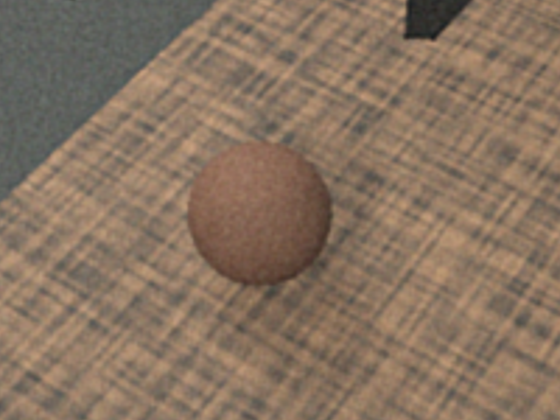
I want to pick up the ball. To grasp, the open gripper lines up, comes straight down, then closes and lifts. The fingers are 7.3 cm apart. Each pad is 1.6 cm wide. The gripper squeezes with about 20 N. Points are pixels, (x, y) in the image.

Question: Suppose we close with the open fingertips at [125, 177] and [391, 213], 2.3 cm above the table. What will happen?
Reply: It's held firmly, and lifts cleanly.
